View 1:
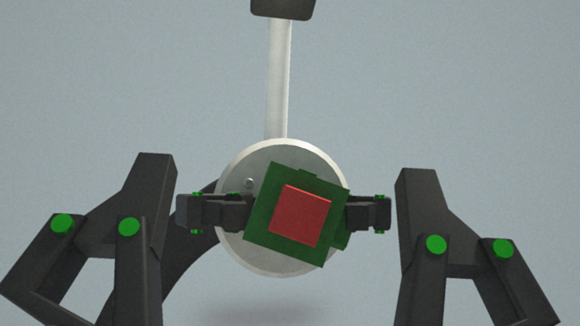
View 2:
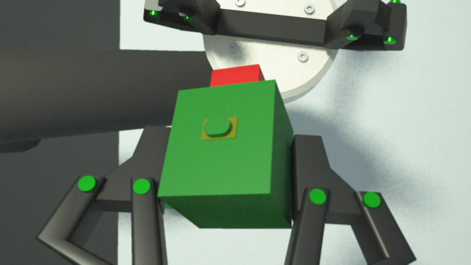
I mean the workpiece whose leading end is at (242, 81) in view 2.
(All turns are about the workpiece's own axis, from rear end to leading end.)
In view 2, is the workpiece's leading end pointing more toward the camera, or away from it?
away
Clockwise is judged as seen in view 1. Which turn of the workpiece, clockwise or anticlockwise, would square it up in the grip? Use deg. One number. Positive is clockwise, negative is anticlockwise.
-19
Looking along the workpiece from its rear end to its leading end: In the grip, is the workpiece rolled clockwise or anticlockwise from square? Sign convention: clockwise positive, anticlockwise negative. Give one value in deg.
-19
